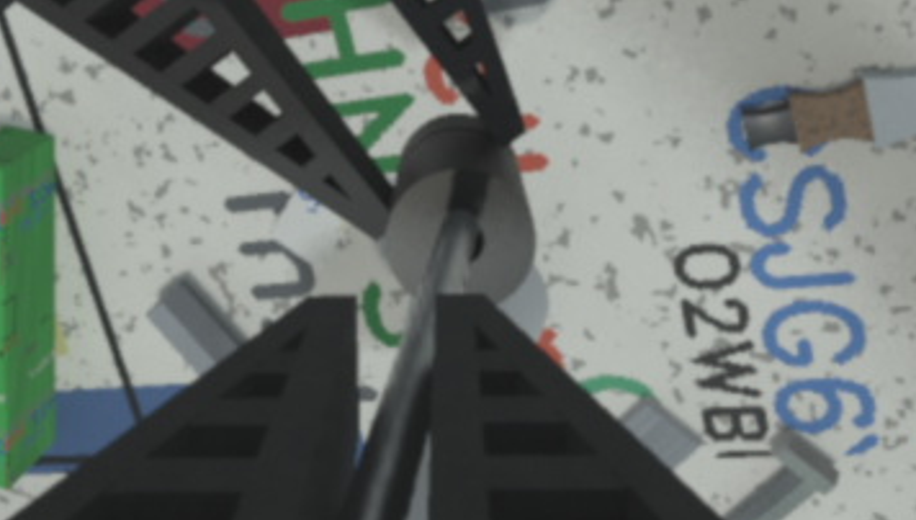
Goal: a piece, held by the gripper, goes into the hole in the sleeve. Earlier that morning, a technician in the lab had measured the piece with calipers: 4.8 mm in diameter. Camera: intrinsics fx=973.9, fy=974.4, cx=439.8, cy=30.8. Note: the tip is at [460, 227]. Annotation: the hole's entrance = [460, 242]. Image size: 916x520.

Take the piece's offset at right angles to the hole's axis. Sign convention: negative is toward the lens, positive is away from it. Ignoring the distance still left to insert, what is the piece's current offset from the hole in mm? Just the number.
-3.4
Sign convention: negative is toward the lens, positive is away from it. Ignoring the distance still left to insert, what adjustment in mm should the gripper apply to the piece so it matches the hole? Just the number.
3.4
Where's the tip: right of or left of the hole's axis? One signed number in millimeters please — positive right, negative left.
0.0
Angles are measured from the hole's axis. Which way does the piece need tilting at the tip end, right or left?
Left
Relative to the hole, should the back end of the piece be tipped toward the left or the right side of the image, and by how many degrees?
Toward the right side, 7 degrees
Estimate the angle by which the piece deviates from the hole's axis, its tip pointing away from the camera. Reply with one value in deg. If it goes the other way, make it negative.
-1
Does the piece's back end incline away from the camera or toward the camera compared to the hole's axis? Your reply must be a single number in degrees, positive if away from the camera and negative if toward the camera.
1
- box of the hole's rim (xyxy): [438, 221, 483, 263]
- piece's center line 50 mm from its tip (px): [392, 454]
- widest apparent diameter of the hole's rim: 44 px
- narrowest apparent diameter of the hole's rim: 42 px
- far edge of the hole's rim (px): [461, 263]
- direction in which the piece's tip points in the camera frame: [0.13, -0.16, 0.98]
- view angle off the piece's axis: 21°
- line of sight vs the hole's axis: 20°
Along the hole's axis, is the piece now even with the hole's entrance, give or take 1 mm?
no
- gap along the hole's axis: 3.7 mm
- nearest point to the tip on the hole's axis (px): [461, 252]
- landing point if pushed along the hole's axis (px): [459, 217]
